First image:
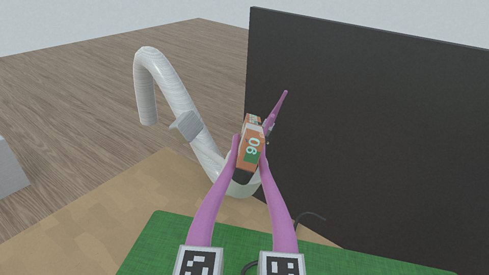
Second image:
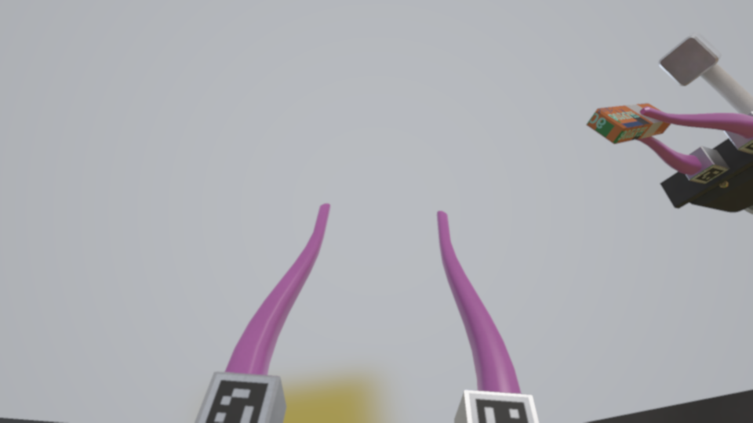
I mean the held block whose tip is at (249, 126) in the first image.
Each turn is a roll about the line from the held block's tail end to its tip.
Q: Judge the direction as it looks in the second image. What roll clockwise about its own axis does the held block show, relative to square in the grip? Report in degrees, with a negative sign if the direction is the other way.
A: -14
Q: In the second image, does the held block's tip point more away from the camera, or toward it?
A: Toward
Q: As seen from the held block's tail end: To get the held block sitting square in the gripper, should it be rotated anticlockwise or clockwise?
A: Anticlockwise
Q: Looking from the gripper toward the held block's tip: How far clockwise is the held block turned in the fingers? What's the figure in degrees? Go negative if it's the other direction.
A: 14
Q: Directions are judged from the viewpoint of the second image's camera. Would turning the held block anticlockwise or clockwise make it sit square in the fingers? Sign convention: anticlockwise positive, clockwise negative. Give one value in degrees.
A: -14
